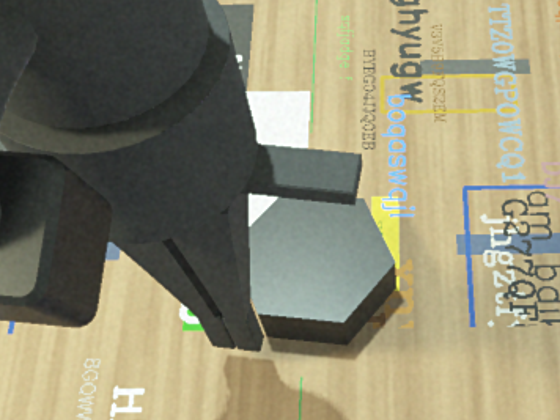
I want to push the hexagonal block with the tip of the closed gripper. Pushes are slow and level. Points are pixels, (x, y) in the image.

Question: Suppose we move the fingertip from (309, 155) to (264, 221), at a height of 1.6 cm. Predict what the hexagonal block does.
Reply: It slides, and turns counterclockwise by about 15° (seen from above).
